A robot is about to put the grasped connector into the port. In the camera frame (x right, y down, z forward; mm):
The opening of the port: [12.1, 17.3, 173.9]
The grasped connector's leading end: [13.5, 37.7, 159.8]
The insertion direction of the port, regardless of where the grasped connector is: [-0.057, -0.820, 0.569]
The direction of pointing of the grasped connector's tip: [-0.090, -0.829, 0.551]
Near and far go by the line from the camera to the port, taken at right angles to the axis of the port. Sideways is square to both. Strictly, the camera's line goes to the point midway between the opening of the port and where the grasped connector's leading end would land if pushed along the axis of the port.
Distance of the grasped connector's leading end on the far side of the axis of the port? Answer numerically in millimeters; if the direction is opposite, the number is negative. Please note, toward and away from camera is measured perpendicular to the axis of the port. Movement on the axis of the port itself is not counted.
0
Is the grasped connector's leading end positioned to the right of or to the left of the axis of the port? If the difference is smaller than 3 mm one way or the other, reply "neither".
neither
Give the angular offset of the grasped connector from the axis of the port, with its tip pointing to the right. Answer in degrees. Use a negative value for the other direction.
-2
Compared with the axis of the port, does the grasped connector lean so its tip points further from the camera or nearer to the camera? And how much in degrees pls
1° nearer
